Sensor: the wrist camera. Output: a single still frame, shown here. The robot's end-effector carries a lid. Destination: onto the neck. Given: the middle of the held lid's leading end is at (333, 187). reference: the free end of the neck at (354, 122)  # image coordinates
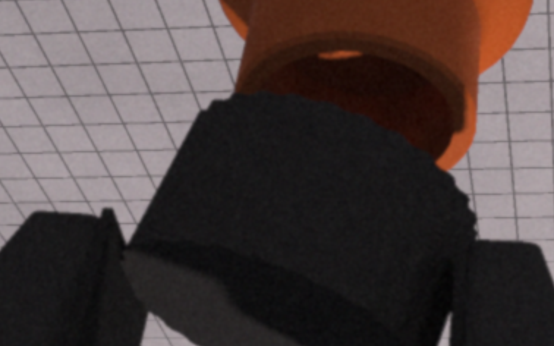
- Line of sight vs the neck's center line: 50°
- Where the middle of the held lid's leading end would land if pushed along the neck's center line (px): (342, 121)
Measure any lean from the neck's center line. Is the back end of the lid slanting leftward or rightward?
It slants leftward.
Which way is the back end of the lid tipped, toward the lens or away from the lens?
Away from the lens
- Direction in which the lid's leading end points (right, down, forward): [0.32, -0.80, 0.50]
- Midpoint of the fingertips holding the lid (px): (292, 269)
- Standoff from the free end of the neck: 0.8 cm
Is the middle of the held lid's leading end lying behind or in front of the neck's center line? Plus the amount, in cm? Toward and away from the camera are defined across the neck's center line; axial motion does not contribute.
0.0 cm
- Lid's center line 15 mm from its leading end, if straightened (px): (313, 325)
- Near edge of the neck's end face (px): (366, 40)
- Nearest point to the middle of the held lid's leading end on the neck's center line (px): (345, 188)
